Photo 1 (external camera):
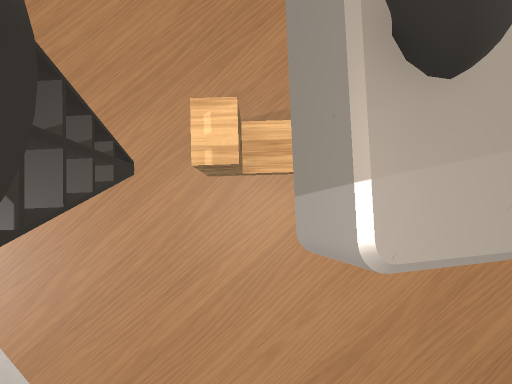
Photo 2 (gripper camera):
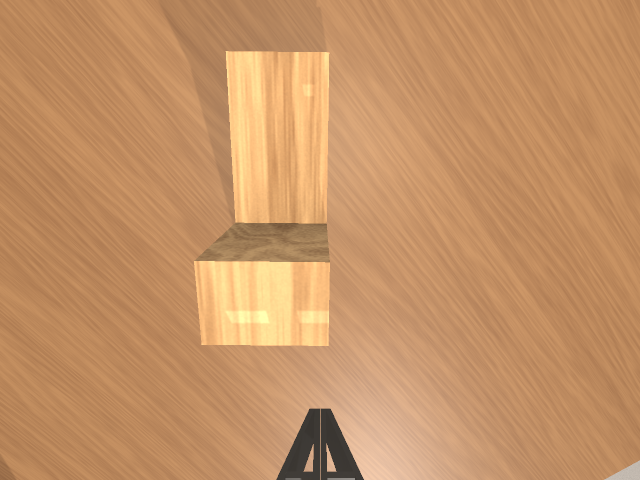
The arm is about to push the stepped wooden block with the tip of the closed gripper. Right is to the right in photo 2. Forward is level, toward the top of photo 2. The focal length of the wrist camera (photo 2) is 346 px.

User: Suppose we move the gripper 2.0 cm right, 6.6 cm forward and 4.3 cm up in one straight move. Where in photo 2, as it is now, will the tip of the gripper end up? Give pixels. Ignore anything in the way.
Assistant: (433, 307)

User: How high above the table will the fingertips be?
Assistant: 8.2 cm

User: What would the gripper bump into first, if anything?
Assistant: Nothing
